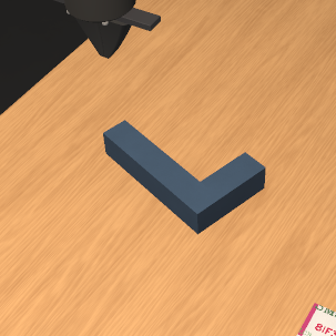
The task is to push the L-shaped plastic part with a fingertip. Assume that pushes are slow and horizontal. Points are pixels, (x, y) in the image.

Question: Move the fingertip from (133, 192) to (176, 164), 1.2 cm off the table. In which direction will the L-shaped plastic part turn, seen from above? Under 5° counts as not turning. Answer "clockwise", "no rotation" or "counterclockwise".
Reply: clockwise

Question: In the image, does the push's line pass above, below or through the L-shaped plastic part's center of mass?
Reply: Above it

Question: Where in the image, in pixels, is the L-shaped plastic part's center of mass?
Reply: (180, 177)

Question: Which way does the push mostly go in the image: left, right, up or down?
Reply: right
